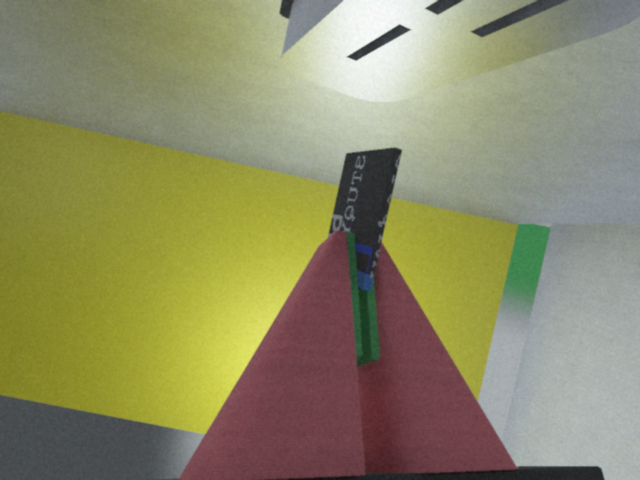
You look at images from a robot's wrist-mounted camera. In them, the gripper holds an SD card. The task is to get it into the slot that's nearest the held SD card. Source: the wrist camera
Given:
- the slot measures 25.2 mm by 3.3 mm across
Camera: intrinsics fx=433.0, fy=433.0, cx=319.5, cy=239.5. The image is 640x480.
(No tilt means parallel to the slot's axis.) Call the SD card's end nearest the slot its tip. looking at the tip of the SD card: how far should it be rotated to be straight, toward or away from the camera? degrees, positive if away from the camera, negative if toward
+2°
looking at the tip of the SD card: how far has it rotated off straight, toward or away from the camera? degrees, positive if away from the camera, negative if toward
-2°
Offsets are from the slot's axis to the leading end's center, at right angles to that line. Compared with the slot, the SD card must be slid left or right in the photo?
Left
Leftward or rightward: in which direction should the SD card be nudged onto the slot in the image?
Leftward
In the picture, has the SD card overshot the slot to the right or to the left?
It has overshot to the right.
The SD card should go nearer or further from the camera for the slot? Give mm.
Nearer, 2 mm.
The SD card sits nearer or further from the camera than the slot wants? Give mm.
Further, 2 mm.
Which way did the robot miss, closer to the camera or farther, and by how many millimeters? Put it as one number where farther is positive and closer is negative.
+2 mm
